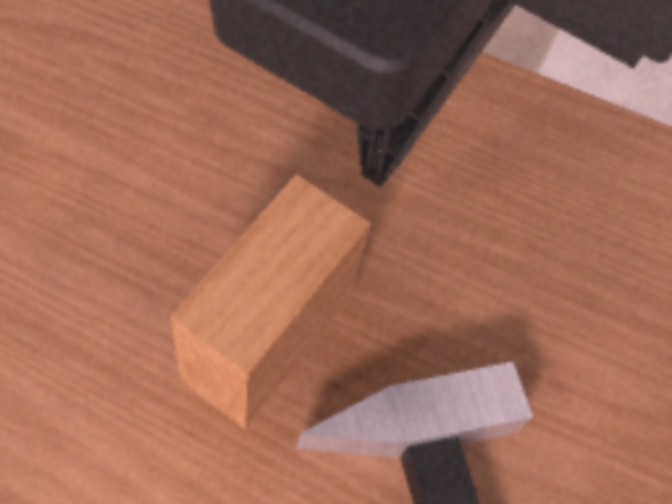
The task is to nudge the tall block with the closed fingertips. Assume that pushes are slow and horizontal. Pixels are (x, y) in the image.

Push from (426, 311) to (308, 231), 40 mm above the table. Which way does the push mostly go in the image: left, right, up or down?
left

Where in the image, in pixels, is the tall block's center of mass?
(269, 306)

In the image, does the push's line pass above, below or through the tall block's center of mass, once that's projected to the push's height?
Above it

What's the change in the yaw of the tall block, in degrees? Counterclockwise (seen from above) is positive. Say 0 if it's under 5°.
37
